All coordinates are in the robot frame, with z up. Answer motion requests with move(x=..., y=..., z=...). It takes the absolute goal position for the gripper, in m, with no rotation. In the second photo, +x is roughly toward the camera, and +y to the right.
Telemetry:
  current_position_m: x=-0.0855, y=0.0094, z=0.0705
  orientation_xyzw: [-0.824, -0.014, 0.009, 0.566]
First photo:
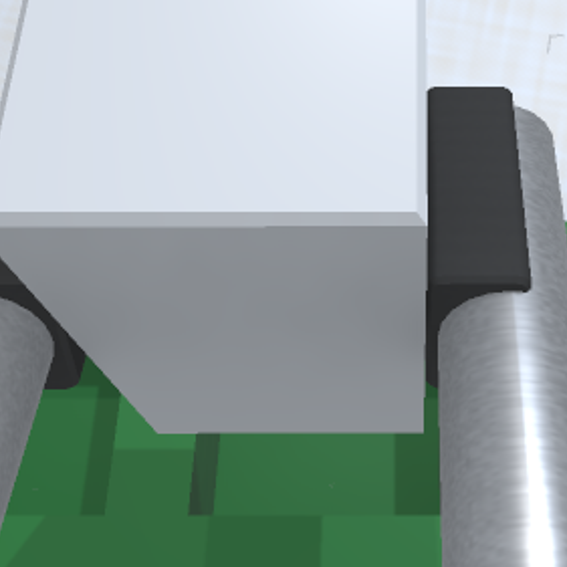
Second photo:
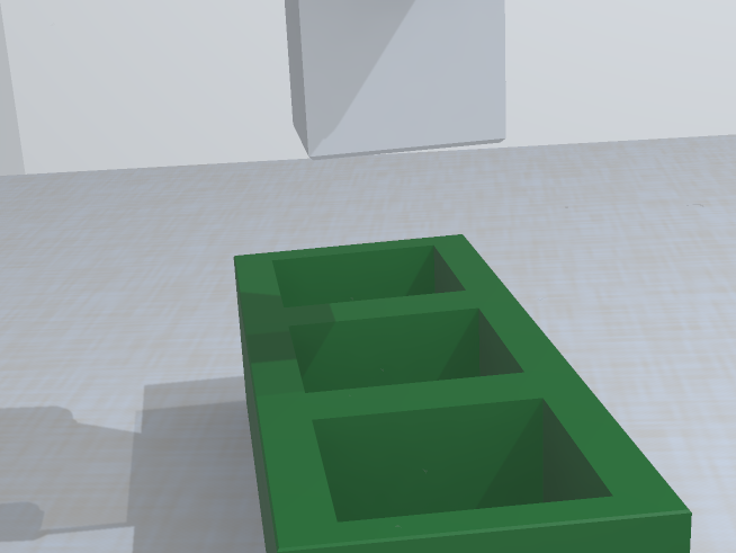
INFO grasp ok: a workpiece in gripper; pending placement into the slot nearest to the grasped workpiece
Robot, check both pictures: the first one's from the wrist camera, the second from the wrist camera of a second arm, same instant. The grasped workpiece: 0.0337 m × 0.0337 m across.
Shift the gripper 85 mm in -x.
move(x=-0.1705, y=0.0094, z=0.0705)

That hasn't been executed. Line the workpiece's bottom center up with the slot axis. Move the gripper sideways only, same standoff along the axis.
move(x=-0.0854, y=0.0087, z=0.0705)
